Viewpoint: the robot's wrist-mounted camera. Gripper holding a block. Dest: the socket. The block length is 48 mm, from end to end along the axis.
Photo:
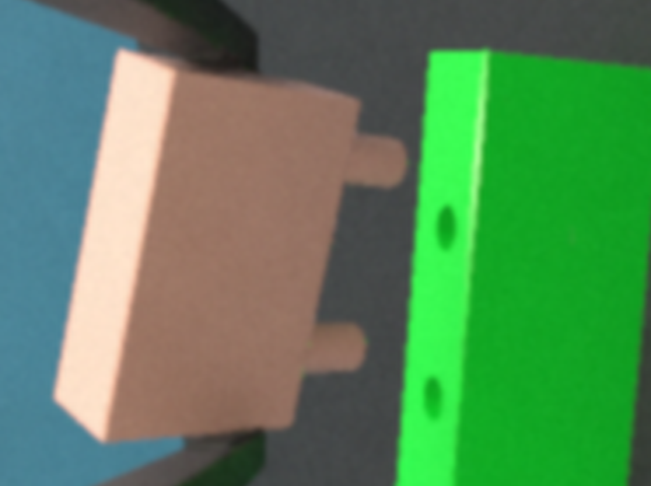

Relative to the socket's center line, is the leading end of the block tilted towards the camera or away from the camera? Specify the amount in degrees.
17° away

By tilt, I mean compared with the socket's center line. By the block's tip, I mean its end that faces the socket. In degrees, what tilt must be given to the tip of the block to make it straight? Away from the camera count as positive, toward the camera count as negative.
-17°

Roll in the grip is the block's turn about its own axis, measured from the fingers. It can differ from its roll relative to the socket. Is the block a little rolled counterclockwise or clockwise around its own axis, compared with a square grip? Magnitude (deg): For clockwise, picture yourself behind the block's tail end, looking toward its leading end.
17° clockwise
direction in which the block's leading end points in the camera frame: [0.71, 0.07, 0.70]

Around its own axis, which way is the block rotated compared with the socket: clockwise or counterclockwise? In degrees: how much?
7° clockwise

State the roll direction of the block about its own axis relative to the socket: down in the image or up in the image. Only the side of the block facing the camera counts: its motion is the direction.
down
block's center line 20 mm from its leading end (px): x=275, y=251

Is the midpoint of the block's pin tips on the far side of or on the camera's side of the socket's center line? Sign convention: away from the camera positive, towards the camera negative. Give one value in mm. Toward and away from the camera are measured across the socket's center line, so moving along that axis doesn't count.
-13.6
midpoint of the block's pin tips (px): x=372, y=255
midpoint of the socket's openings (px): x=439, y=313
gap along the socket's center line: 19.4 mm
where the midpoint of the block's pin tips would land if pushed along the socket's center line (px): x=472, y=256
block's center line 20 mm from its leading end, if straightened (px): x=259, y=254
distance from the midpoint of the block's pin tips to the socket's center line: 17.2 mm
